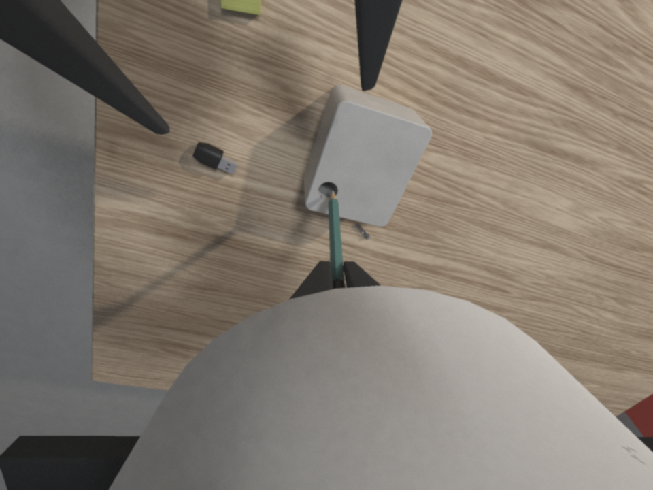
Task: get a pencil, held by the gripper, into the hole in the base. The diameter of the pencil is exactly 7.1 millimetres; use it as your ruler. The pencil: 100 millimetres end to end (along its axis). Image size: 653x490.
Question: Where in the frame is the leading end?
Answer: (332, 190)
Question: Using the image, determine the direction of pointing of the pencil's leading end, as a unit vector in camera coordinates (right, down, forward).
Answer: [-0.01, -0.61, 0.79]
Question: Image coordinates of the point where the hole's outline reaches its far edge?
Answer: (329, 199)
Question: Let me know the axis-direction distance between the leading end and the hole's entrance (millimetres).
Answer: 0
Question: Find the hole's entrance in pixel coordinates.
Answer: (327, 190)
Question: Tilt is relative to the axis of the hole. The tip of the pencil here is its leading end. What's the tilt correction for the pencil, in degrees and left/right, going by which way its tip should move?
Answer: 3.7° left
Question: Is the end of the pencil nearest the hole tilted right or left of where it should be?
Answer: right
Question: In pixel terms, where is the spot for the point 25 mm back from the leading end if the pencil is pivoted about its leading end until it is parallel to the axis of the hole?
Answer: (336, 210)
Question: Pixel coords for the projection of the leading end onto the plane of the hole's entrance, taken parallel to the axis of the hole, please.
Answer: (332, 190)
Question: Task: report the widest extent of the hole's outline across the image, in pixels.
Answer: 20
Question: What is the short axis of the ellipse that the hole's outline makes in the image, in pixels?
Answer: 18
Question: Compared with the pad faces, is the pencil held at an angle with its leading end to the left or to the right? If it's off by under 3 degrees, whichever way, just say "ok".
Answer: ok
